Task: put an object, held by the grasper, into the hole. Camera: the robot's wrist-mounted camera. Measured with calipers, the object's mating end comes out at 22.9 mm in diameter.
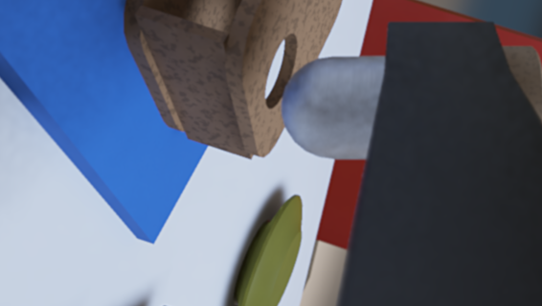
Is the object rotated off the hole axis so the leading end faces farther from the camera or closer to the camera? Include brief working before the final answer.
If it were straight, the object would be seen about 76° from end-on
It's seen about 78° from end-on
Its rear end leans 78 - 76 = 2° farther from the camera, so its leading end points closer to the camera
Answer: closer
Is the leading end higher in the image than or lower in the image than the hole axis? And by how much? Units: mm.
8.7 mm lower
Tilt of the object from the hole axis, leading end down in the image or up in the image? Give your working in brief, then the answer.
Leading end at (283, 107)
20 mm back along its center line: (372, 107)
If it were straight, that would be at (368, 135)
The difference has a component of 27.6 px up in the image
At about 4.5 px/mm, that's 27.6 / 4.5 = 6.1 mm
Its rear end leans asin(6.1 / 20) = 18° that way, so its leading end points down in the image
Answer: down
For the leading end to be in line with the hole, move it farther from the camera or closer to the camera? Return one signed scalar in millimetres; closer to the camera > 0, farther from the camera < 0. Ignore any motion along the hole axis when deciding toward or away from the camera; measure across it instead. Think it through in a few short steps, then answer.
Leading end at (283, 107), hole at (282, 71)
Gap along the axis ≈ 14.3 mm
Pushed straight in, it lands at (223, 88)
Its miss has a component of 49.9 px closer to the camera
Scale that way ≈ 1.2 px/mm
Offset = 49.9 / 1.2 = 41.6 mm
Answer: -41.6
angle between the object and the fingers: 90 degrees
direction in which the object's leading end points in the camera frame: [-1.00, 0.00, 0.00]
